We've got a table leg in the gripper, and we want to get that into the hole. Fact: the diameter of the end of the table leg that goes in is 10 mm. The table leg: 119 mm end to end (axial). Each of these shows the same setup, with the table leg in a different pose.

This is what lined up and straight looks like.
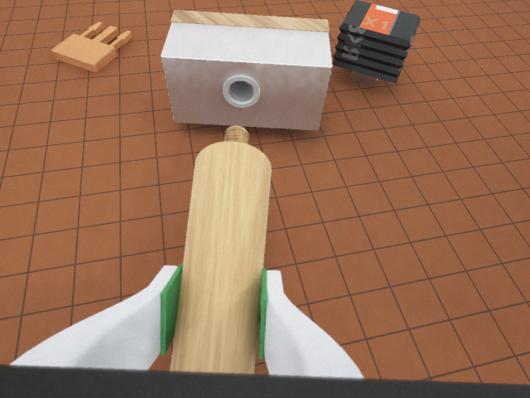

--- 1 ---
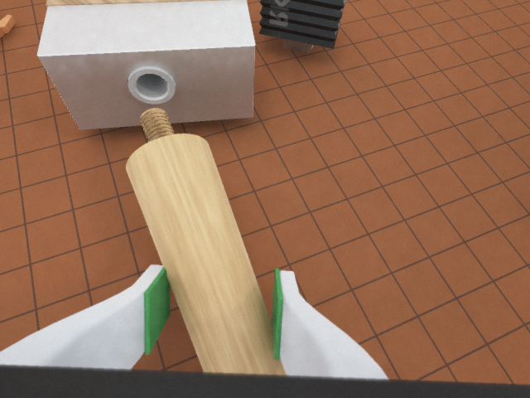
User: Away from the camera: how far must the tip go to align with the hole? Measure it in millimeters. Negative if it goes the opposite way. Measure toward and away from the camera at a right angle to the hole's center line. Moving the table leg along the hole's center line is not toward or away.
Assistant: -1.8
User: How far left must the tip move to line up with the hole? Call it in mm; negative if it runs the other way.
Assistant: +0.5

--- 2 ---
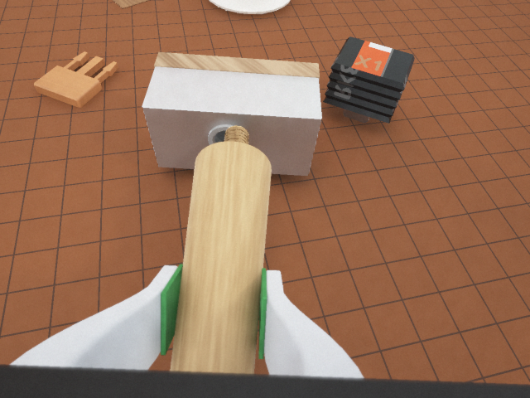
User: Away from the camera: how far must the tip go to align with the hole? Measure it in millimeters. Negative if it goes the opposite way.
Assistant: +8.4
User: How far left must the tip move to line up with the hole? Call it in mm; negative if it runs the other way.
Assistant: +3.7

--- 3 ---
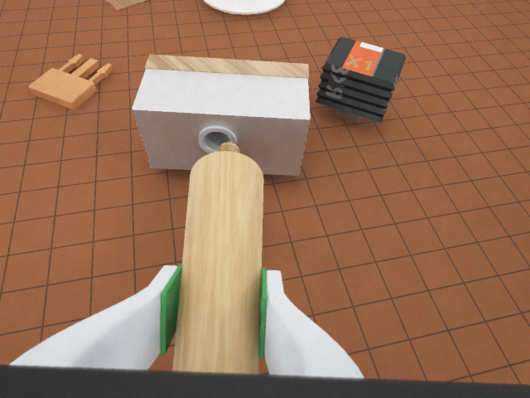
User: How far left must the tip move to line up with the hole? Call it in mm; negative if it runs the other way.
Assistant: +5.3

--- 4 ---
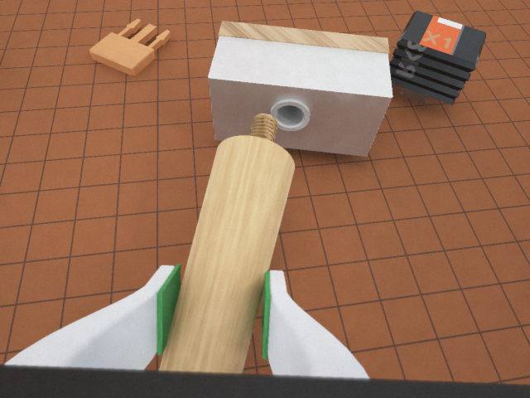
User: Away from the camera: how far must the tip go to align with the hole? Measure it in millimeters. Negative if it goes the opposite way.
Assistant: +7.7
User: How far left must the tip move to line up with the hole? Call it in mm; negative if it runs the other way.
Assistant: -9.4

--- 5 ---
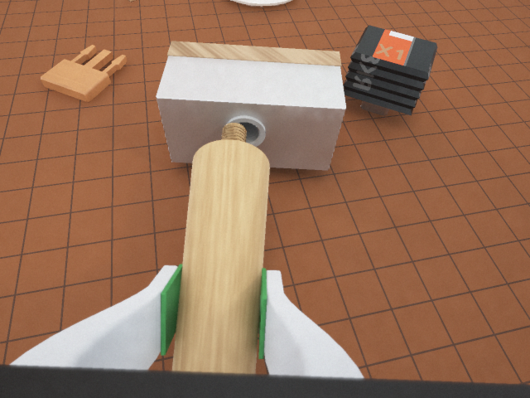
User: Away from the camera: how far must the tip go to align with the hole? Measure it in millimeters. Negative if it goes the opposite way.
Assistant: +1.3
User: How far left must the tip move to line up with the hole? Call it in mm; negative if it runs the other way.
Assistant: -4.4

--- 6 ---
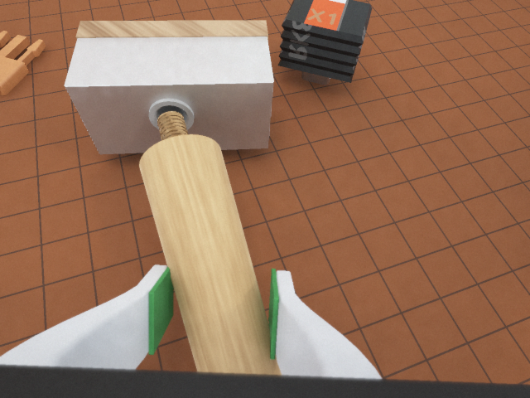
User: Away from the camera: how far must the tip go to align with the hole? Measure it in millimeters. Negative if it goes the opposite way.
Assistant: +2.0
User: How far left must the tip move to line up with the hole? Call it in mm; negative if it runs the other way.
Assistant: -0.5

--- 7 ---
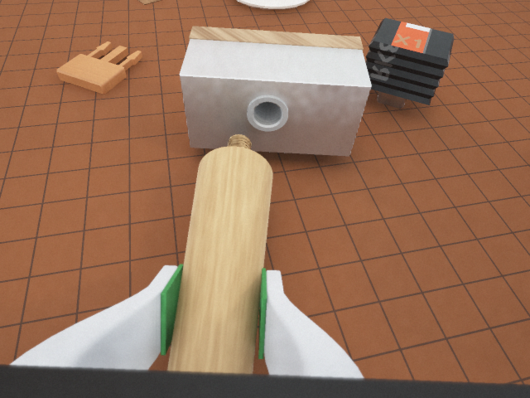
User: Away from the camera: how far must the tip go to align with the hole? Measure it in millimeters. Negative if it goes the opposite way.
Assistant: -12.3
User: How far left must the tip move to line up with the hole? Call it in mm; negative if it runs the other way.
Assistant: -10.6
